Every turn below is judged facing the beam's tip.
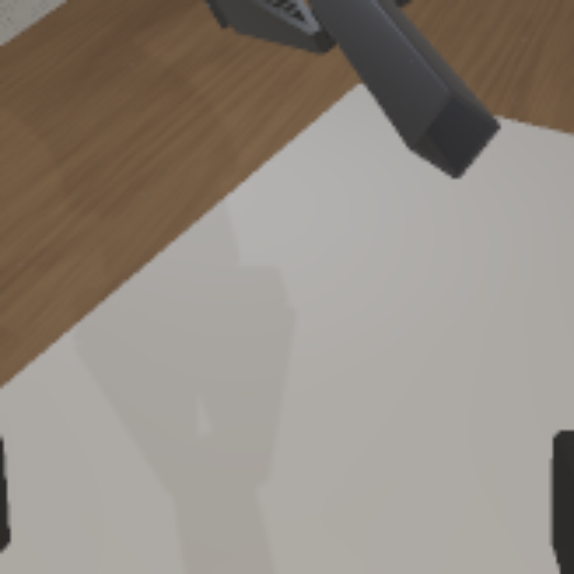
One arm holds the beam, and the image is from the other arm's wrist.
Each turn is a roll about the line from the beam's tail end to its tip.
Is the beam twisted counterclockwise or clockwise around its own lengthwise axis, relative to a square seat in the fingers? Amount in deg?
25° counterclockwise
